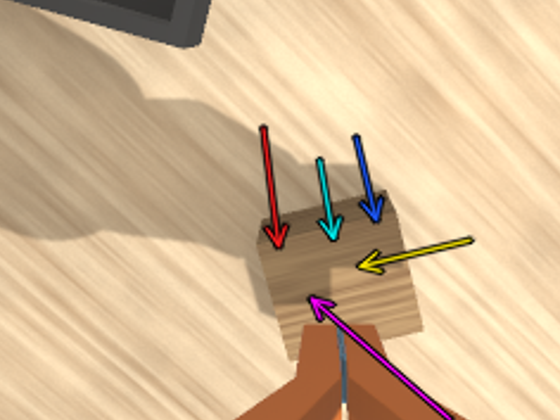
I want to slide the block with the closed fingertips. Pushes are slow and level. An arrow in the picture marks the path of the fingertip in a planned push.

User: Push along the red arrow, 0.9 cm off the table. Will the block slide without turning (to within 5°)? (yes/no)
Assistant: no
